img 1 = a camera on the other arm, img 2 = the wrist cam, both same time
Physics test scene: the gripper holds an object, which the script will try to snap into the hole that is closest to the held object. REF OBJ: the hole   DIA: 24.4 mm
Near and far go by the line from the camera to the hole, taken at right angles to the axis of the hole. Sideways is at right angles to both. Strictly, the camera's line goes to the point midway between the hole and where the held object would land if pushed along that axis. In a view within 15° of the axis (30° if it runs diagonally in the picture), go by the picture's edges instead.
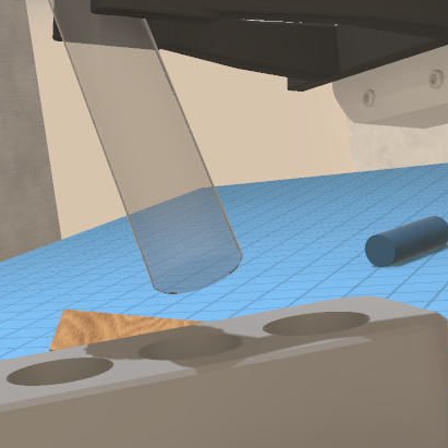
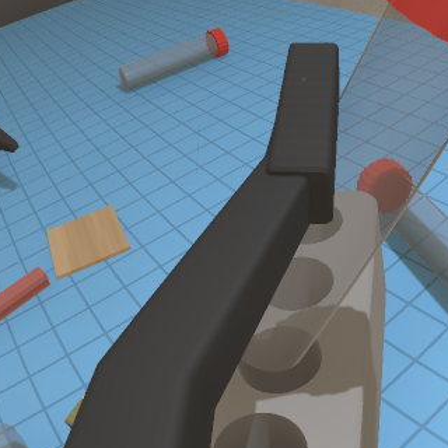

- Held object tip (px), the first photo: (199, 274)
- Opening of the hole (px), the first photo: (189, 346)
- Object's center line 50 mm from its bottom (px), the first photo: (129, 95)
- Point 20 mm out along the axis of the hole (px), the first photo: (176, 260)
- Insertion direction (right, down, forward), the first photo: [0.15, 0.99, 0.01]
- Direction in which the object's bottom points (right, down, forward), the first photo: [0.26, 0.83, -0.49]
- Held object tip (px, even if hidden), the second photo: (264, 338)
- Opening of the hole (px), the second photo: (279, 358)
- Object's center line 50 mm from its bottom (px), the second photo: (344, 204)
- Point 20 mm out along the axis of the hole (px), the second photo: (264, 315)
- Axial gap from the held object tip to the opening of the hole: 15.8 mm
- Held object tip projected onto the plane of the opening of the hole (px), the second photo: (276, 371)
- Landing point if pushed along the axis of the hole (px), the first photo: (209, 343)
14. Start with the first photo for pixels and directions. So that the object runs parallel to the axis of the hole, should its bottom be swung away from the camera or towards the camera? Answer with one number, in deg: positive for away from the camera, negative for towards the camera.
29
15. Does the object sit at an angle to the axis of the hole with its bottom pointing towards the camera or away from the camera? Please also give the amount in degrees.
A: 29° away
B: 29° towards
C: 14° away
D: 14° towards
B
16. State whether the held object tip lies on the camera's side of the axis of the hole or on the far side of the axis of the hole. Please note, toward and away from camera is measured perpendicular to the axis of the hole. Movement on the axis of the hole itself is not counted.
Far side
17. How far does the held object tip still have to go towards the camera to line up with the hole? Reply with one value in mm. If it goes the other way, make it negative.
1.4
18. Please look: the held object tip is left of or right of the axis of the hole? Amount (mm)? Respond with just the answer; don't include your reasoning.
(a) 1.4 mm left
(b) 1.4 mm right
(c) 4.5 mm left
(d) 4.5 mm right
d
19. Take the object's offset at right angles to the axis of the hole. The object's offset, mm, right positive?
4.5 mm
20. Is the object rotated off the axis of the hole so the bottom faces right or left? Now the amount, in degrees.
Right, 12°
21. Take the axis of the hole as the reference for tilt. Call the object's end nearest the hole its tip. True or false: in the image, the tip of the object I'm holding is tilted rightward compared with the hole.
True
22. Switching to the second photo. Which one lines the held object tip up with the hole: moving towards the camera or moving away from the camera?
Away
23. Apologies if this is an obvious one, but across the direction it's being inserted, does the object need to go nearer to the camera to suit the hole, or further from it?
further
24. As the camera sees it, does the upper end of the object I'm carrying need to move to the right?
No
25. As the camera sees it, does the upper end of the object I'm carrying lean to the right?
Yes
